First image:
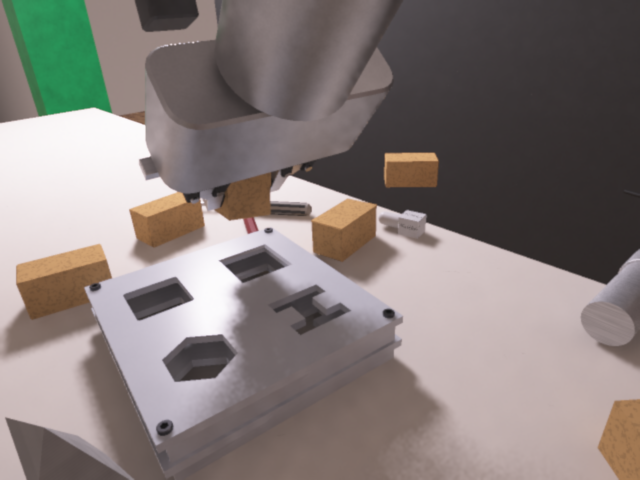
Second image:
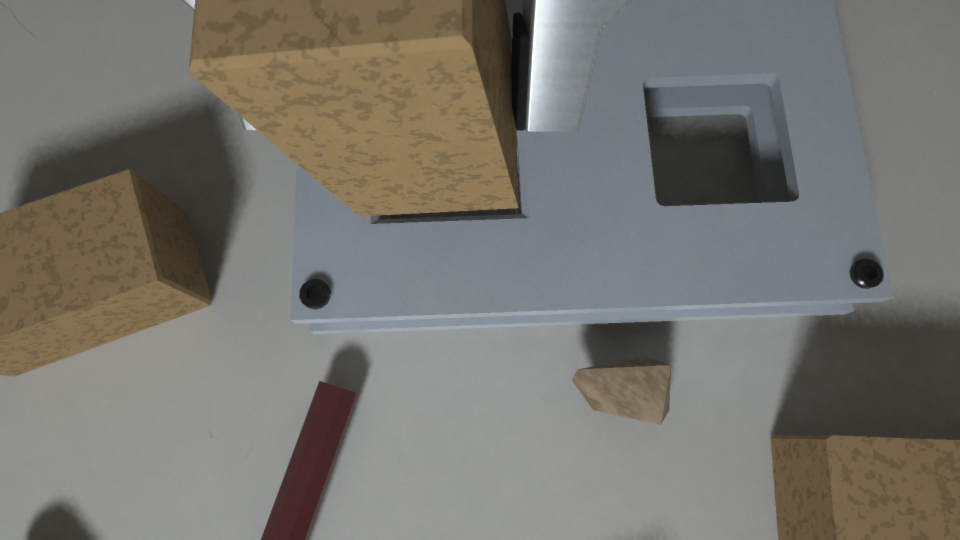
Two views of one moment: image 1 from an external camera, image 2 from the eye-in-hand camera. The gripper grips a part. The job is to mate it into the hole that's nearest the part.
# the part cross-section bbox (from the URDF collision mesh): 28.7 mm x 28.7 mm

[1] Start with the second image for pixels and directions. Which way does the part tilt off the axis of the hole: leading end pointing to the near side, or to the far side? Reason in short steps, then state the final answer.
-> Leading end at (438, 137)
30 mm back along its center line: (393, 51)
If it were straight, that would be at (423, 40)
The difference has a component of 6.5 px to the near side
At about 6.4 px/mm, that's 6.5 / 6.4 = 1.0 mm
Its upper end leans asin(1.0 / 30) = 2° that way, so its leading end points to the far side
Final answer: far side
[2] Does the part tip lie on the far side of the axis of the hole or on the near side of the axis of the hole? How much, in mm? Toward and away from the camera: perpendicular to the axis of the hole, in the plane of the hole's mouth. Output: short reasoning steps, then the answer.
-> The second image: leading end at (438, 137), hole at (448, 147)
The first image: leading end at (240, 212), hole at (254, 262)
Let g be the gap along the axis, d the offset away from the second image's camera, and s the offset to the right in the second image
s ≈ -1.7 mm
In the second image it looks 2.0 mm out along the axis: 0.43 g + 0.9 d + 0.01 s = 2.0
In the first image it looks 33.5 mm out along the axis: 0.87 g - 0.43 d - 0.25 s = 33.5
Solving: g = 31.7 mm, d = -12.9 mm
Final answer: near side, 12.9 mm
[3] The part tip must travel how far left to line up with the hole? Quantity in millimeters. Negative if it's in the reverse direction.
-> -1.7
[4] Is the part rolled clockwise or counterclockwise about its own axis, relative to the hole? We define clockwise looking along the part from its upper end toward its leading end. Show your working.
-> Across its leading end, its midline runs from (366, 142) to (512, 132)
Matched to the hole, that would run from (366, 144) to (512, 130)
So it's rolled about 2° clockwise
Final answer: clockwise
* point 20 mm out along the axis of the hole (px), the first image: (251, 235)
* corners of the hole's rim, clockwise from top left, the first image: (220, 260), (264, 245), (289, 264), (243, 281)
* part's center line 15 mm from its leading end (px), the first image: (240, 189)
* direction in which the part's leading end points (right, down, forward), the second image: [0.14, 0.20, 0.97]
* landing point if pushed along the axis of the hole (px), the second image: (448, 199)
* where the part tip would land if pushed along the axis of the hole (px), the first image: (246, 254)
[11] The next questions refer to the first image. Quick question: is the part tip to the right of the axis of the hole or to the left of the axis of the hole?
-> left
